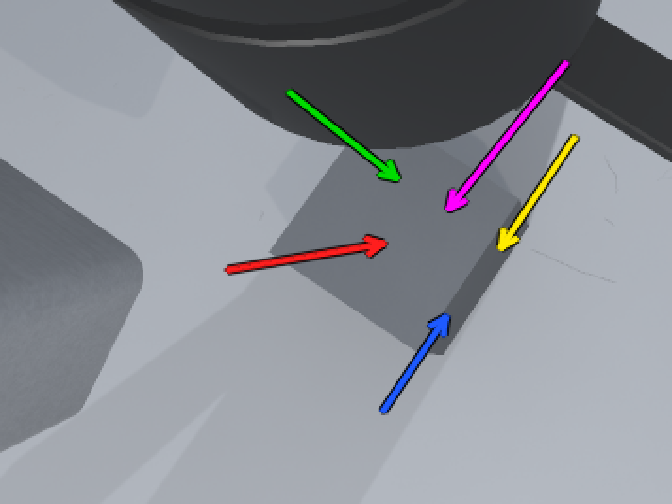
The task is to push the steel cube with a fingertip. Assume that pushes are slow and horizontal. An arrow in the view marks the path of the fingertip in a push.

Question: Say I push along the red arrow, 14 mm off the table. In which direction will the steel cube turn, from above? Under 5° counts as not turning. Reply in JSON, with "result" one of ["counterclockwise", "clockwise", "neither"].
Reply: {"result": "neither"}
